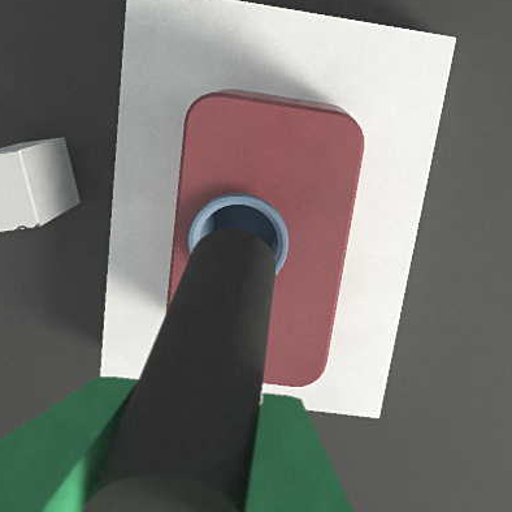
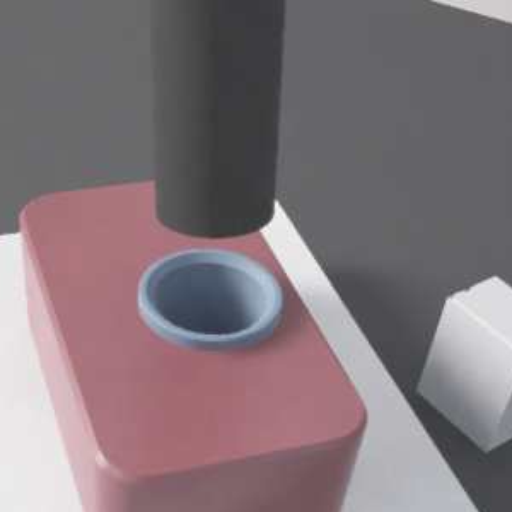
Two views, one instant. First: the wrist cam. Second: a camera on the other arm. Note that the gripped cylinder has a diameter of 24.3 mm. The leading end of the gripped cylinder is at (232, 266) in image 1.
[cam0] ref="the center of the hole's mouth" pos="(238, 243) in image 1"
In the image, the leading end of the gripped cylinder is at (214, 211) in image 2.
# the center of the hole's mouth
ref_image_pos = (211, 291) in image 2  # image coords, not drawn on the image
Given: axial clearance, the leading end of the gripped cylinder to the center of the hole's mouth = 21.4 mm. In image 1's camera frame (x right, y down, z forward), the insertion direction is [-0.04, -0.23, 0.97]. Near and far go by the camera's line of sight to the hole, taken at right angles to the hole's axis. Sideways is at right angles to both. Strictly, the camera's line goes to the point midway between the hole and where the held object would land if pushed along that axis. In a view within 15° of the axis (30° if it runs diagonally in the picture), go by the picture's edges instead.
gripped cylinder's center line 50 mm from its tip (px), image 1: (199, 396)
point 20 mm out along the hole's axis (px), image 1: (229, 265)
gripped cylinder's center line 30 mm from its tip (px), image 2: (216, 60)
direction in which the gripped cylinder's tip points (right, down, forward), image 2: [0.01, 0.80, 0.61]
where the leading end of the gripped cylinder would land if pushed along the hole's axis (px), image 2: (207, 293)
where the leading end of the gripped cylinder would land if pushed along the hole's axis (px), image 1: (241, 243)
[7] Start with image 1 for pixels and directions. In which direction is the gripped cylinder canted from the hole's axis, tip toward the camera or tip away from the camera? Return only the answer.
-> toward
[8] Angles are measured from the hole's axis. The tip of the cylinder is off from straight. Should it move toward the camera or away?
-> away
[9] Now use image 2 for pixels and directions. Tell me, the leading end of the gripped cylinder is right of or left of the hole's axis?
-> left
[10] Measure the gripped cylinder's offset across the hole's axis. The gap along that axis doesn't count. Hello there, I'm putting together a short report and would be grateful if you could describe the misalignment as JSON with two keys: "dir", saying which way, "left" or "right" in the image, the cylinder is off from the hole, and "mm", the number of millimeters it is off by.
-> {"dir": "left", "mm": 1}
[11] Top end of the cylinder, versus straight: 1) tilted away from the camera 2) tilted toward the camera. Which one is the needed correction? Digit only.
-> 2
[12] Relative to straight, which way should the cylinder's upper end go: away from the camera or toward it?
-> Its upper end should go toward the camera.
